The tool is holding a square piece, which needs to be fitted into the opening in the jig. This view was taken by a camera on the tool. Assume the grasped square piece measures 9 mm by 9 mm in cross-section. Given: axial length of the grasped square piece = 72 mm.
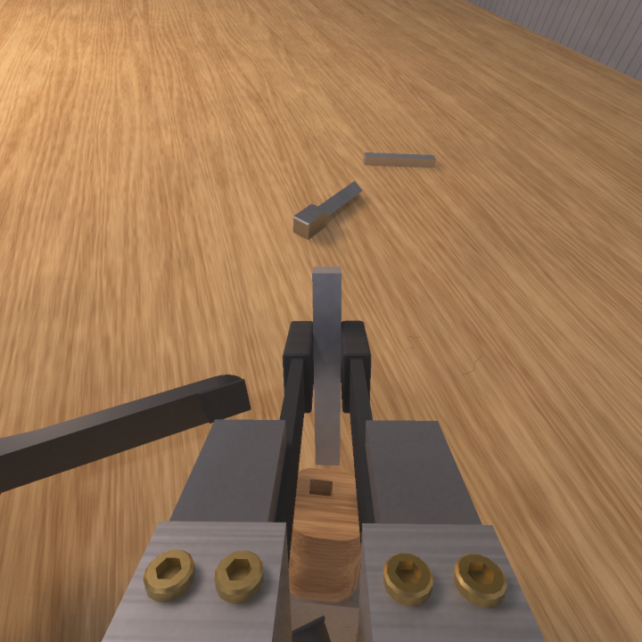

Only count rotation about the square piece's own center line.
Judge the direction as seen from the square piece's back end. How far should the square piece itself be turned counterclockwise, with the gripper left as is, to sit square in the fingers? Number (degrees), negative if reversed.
0
